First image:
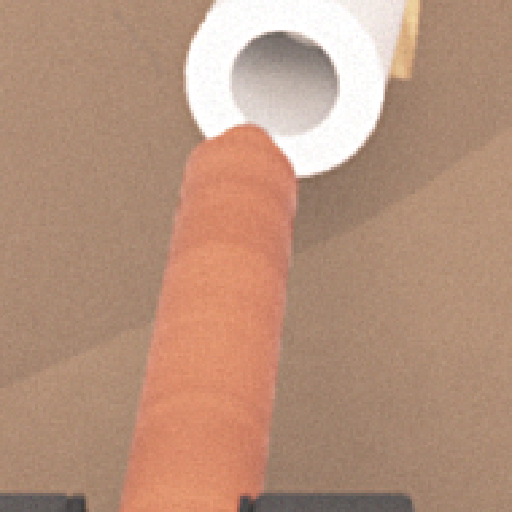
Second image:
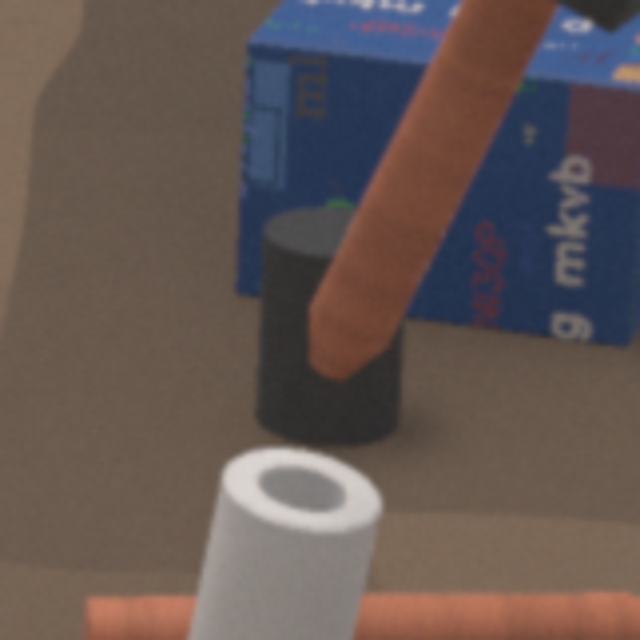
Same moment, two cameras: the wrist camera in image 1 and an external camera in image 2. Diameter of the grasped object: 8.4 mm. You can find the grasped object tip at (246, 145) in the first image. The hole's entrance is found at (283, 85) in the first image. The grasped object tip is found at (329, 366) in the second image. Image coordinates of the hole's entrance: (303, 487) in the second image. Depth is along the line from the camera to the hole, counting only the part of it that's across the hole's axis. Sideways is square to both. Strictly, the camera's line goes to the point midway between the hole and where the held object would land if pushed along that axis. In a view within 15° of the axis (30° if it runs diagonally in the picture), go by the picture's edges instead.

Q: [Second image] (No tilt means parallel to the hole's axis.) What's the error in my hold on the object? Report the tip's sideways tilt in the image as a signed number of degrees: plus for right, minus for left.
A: -13°
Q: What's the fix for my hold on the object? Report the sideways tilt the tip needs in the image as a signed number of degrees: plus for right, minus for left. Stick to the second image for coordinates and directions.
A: 13°
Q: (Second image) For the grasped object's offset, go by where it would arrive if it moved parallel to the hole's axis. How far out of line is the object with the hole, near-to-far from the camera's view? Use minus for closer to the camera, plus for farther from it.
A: -1.2 mm
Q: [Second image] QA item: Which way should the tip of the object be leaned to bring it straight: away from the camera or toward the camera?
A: The tip should be leaned 2° toward the camera.
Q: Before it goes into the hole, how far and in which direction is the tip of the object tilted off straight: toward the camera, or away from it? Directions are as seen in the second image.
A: 2° away from the camera
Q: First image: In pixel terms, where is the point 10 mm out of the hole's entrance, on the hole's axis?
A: (268, 123)
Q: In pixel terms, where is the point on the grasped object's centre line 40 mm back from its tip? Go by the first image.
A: (194, 486)
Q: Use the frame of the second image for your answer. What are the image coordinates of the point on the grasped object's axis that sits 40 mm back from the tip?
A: (497, 30)
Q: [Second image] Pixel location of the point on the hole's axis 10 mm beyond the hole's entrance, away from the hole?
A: (322, 399)
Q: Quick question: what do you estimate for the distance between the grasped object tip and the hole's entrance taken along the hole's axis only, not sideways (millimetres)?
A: 14.4 mm
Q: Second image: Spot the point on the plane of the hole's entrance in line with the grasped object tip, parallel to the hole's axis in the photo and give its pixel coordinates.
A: (301, 493)
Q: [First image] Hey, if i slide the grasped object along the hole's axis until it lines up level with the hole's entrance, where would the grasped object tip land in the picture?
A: (269, 88)
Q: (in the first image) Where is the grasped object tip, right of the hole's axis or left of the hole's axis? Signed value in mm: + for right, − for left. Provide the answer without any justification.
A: -1.0
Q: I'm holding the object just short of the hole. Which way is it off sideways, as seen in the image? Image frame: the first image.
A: Left.
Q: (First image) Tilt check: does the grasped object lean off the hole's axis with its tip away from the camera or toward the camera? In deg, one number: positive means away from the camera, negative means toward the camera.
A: -11
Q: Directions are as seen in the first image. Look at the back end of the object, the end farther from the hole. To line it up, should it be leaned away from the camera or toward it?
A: Toward it
